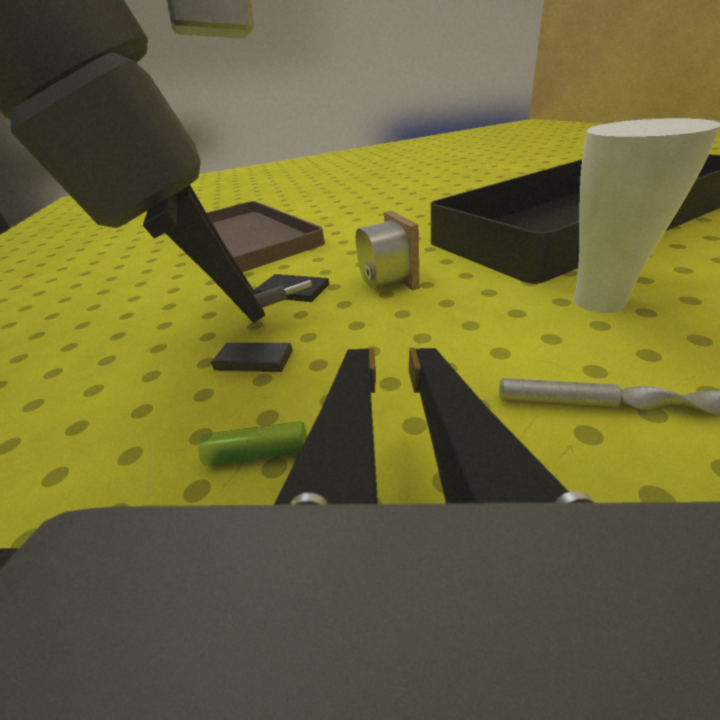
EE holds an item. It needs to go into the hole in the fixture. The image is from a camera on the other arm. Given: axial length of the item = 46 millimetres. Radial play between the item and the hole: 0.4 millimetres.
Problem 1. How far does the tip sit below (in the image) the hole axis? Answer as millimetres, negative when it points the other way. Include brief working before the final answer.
Tip at x=311, y=282, hole at x=367, y=272
Gap along the axis ≈ 37.9 mm
Pushed straight in, it lands at x=367, y=268
Its miss has a component of 3.9 px toward the top of the picture
Scale that way ≈ 1.57 px/mm
Offset = 3.9 / 1.57 = 2.5 mm
Final answer: -2.5
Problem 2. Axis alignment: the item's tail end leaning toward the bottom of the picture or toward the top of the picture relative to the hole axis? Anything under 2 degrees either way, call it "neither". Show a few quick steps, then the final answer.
Tip at x=311, y=282
30 mm back along its center line: x=265, y=298
If it were straight, that would be at x=264, y=295
The difference has a component of 3.9 px toward the bottom of the picture
At about 1.69 px/mm, that's 3.9 / 1.69 = 2.3 mm
Its tail end leans asin(2.3 / 30) = 4° that way, so its tip points toward the top of the picture
Final answer: Down
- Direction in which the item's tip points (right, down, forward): [0.90, -0.37, 0.22]
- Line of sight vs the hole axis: 72 degrees
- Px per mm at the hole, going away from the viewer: 0.5
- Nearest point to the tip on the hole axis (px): x=312, y=286
